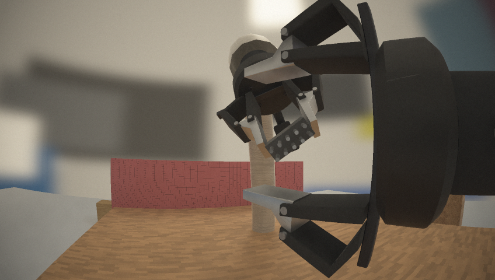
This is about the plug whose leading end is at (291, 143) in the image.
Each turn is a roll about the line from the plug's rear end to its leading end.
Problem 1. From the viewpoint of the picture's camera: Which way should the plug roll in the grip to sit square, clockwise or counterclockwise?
clockwise

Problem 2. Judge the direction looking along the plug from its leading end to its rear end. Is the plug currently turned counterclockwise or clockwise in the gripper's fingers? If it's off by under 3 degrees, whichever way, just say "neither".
counterclockwise

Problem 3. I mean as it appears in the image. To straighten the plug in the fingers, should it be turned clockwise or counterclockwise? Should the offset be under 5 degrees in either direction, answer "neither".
clockwise
